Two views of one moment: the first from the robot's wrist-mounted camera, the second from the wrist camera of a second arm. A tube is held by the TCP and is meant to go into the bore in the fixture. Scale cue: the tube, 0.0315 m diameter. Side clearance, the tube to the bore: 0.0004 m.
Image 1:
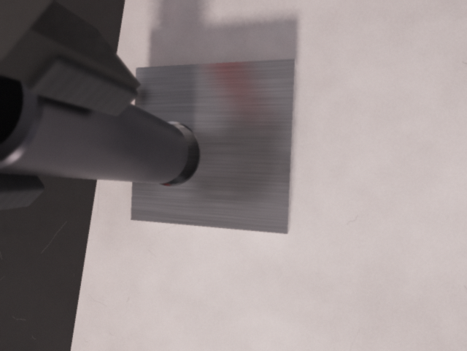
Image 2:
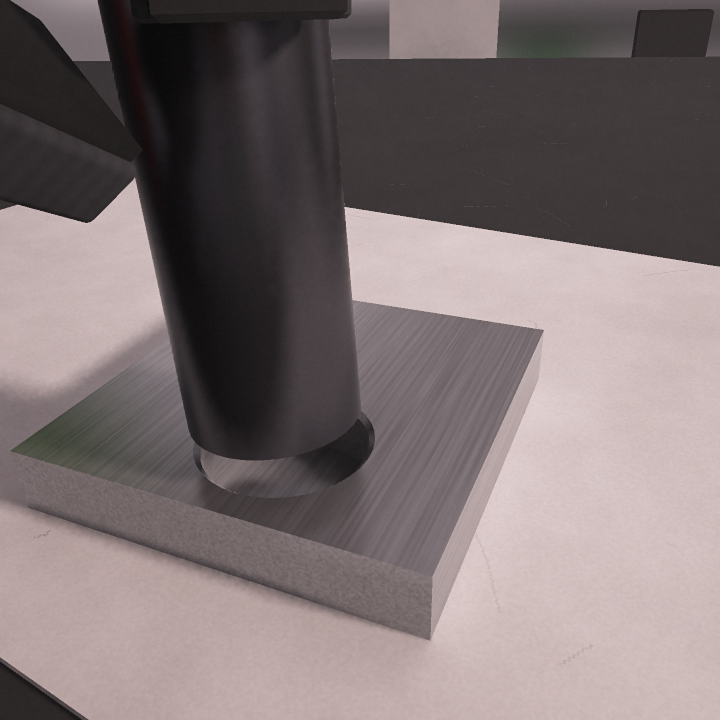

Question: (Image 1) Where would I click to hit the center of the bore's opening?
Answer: [170, 153]

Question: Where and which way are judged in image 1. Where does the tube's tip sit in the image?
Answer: [159, 152]

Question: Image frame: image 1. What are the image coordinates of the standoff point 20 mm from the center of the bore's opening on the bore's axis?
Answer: [150, 151]

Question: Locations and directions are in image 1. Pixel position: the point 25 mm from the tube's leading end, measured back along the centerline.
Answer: [132, 145]

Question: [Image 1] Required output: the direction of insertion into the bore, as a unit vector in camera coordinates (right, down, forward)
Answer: [0.26, 0.00, 0.97]

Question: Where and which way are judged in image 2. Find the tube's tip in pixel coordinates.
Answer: [275, 411]

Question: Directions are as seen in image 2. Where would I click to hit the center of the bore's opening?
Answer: [284, 438]

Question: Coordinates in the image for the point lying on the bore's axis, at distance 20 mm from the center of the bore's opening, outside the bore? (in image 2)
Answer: [276, 345]

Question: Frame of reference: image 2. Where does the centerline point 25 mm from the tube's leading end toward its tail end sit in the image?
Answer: [256, 282]

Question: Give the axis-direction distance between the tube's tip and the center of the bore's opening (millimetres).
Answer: 7.7 mm

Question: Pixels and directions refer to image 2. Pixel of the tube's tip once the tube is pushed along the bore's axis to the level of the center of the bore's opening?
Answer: [278, 445]

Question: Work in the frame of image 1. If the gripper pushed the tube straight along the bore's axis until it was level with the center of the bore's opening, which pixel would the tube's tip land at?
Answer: [166, 153]

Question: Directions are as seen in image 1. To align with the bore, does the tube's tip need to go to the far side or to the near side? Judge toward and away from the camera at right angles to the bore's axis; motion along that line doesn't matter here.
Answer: near side

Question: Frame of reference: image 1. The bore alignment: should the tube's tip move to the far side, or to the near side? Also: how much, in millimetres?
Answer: near side, 2.3 mm

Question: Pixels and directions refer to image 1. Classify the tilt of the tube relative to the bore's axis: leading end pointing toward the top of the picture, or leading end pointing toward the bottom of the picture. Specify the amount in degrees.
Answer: down, 4°

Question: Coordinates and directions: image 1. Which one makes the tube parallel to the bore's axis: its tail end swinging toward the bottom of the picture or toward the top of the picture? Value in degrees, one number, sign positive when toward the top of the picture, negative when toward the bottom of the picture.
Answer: -4

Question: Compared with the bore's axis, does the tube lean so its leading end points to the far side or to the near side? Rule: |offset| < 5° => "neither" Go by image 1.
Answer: neither
